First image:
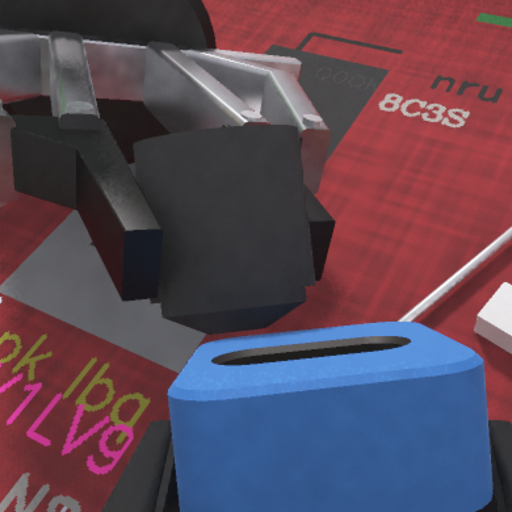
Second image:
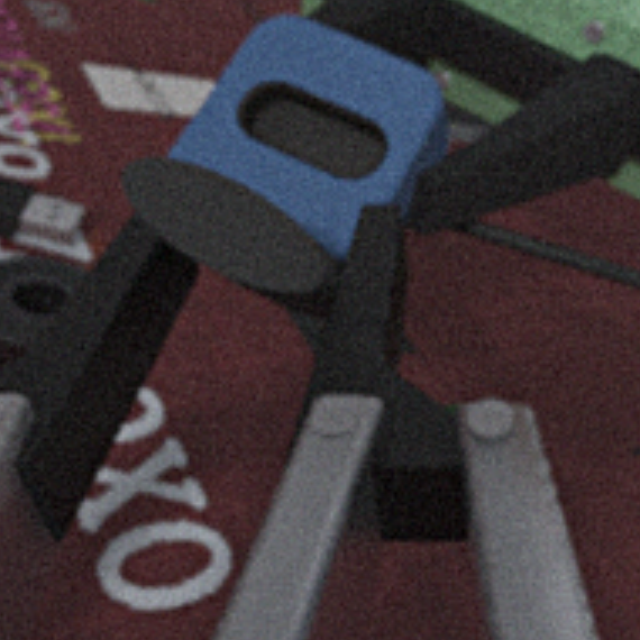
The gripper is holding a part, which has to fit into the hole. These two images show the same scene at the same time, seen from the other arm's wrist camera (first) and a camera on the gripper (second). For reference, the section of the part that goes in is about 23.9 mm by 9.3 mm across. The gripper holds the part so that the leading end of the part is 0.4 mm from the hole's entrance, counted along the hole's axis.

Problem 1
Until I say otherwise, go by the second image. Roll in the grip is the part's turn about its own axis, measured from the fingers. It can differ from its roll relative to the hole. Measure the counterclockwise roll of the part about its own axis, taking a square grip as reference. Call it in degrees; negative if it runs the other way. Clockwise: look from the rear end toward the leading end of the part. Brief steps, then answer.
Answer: Across its leading end, its midline runs from [291, 288] to [305, 266]
Square in the fingers, that would run from [297, 289] to [299, 265]
So it's rolled about 29° clockwise
=> -29
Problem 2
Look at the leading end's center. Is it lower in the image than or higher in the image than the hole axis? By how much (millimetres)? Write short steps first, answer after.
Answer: Leading end at [298, 277], hole at [312, 129]
Gap along the axis ≈ 0.4 mm
Pushed straight in, it lands at [299, 278]
Its miss has a component of 149.7 px down in the image
Scale that way ≈ 6.06 px/mm
Offset = 149.7 / 6.06 = 24.7 mm
=> Lower, 24.7 mm
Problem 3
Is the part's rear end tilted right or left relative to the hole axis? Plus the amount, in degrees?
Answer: Left, 1°
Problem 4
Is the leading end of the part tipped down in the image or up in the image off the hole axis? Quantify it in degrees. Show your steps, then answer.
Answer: Leading end at [298, 277]
30 mm back along its center line: [230, 228]
If it were straight, that would be at [237, 208]
The difference has a component of 19.6 px down in the image
At about 8.04 px/mm, that's 19.6 / 8.04 = 2.4 mm
Its rear end leans asin(2.4 / 30) = 5° that way, so its leading end points up in the image
=> Up, 5°
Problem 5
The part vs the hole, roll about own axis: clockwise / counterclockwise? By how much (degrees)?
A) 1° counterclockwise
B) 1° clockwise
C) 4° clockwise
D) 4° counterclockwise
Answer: C
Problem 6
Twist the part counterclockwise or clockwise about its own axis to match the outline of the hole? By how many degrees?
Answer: Counterclockwise, 4°
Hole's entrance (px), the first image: [312, 349]
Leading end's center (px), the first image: [237, 331]
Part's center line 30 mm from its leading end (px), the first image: [217, 151]
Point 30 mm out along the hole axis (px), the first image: [291, 116]
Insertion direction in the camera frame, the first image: [0.09, 0.99, 0.06]
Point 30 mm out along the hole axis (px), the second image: [258, 29]
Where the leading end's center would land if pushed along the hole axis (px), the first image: [237, 333]
